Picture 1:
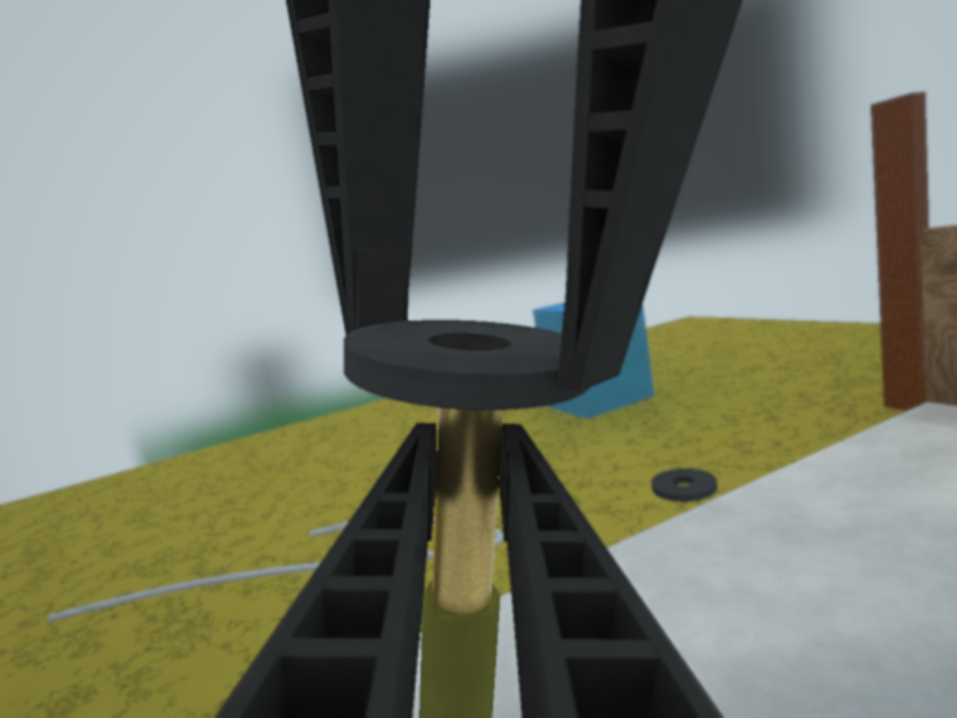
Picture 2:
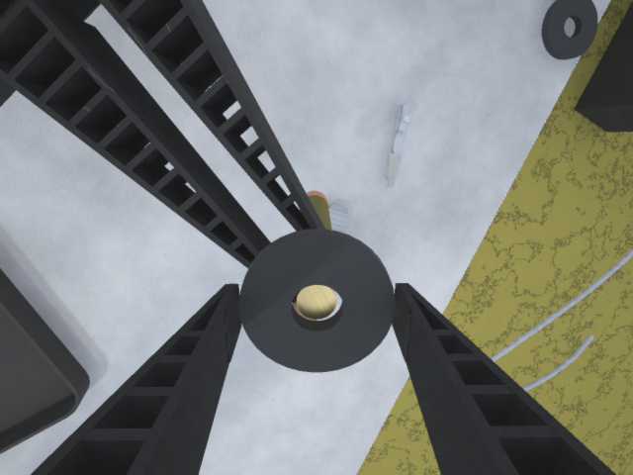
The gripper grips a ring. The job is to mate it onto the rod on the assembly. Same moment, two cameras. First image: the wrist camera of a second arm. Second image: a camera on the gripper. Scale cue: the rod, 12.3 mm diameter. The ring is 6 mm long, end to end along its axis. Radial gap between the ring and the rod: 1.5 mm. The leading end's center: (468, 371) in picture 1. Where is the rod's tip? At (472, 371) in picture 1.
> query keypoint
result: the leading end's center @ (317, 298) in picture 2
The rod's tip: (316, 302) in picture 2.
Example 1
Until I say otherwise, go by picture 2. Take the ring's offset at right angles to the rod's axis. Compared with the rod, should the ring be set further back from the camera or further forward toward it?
Further back
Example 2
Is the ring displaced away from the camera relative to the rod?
No
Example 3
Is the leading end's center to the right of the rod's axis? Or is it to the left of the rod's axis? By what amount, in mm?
Right, 0.2 mm
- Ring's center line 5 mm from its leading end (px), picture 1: (469, 344)
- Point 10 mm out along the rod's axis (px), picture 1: (475, 318)
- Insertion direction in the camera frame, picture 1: [-0.05, 0.97, 0.24]
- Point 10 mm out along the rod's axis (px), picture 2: (317, 319)
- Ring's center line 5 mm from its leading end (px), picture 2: (317, 307)
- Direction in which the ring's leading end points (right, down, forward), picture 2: [-0.01, -0.34, 0.94]
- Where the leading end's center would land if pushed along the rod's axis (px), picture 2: (317, 298)
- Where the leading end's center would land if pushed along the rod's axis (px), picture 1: (468, 372)
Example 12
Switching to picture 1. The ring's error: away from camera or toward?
Toward the camera.
